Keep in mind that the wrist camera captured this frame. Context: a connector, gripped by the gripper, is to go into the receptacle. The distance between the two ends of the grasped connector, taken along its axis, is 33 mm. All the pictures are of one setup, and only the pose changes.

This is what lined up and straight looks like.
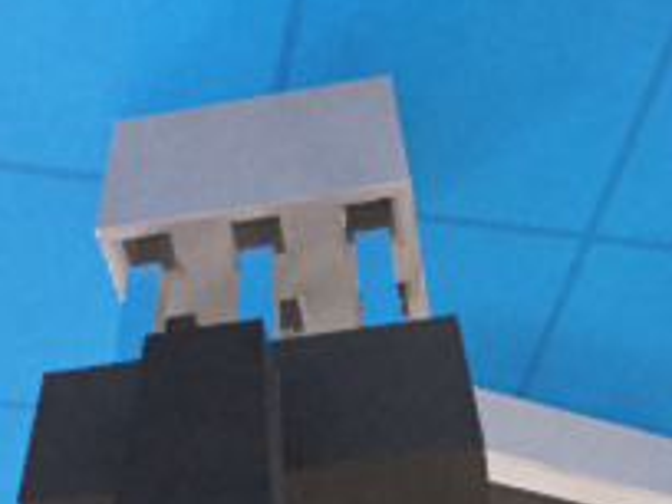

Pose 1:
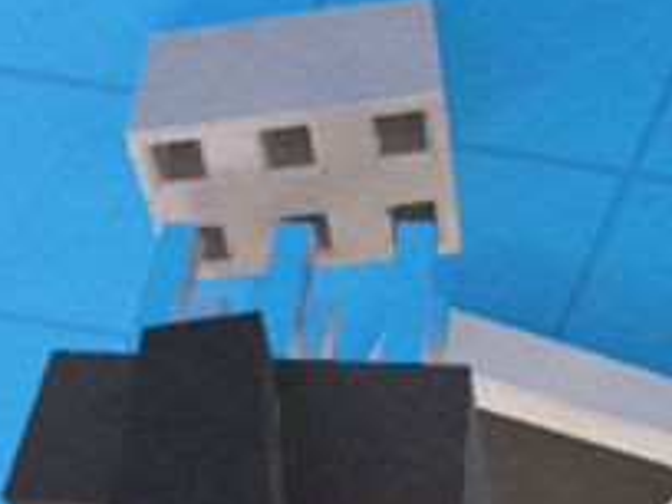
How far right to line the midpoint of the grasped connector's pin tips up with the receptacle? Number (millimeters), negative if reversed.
-1.5
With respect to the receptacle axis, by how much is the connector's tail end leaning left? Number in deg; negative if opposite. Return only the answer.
6
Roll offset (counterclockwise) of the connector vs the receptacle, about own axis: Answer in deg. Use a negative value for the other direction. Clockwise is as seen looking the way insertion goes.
0
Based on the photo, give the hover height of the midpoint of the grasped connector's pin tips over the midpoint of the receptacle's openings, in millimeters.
9.4

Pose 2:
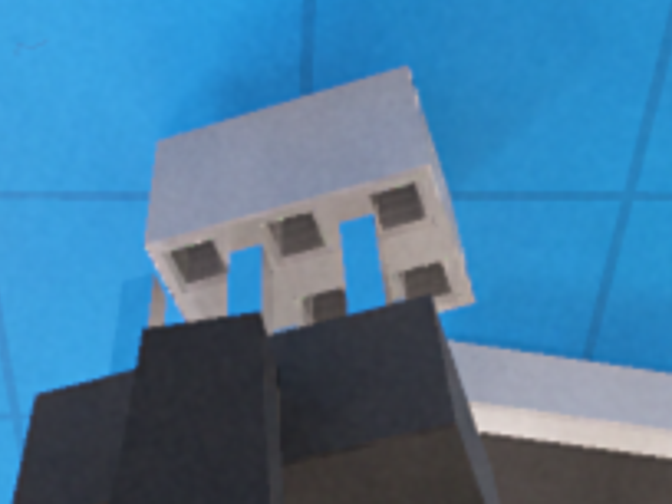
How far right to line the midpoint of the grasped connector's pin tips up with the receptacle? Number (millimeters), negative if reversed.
5.0
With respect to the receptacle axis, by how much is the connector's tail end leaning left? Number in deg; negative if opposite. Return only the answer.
0
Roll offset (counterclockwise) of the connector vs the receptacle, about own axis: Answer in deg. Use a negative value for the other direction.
0
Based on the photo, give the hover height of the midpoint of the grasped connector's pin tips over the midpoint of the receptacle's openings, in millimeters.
8.9

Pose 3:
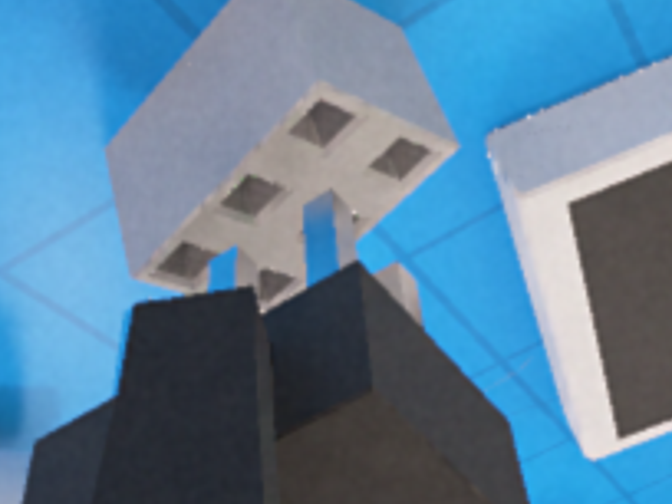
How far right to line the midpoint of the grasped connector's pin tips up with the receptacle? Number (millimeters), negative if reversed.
5.4
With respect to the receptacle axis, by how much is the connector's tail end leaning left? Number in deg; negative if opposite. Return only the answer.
10
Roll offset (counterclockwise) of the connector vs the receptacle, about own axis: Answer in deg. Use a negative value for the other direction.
-15
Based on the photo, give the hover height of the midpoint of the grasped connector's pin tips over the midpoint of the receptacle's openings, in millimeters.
8.8

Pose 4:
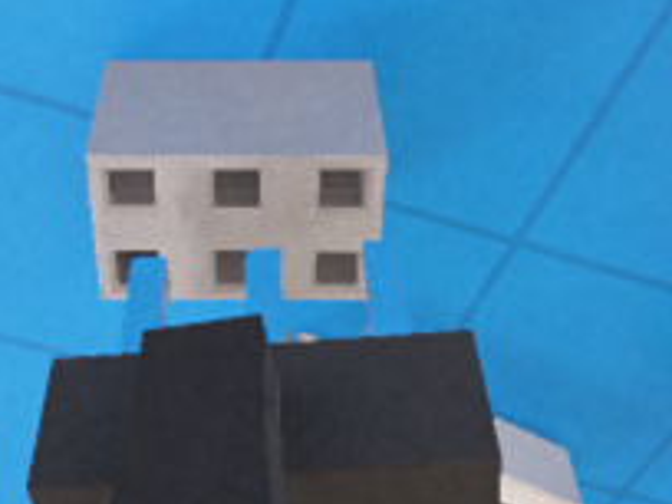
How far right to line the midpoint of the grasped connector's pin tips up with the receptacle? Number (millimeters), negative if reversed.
-3.7
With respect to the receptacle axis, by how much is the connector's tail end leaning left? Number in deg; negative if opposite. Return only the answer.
0
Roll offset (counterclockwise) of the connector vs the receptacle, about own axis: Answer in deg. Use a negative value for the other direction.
6
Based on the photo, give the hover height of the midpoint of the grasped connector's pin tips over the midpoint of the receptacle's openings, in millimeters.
12.2
